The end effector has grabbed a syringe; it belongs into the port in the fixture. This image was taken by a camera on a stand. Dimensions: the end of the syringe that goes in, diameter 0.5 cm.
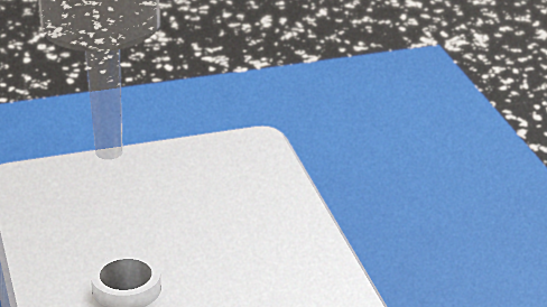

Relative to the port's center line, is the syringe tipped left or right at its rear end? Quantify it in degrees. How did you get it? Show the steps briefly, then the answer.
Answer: Tip at (109, 152)
20 mm back along its center line: (101, 31)
If it were straight, that would be at (101, 31)
The difference has a component of 0.0 px right
At about 7.15 px/mm, that's 0.0 / 7.15 = 0.0 mm
Its rear end leans asin(0.0 / 20) = 0° that way
=> 0°
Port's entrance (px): (125, 274)
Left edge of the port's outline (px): (99, 276)
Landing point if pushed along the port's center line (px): (117, 274)
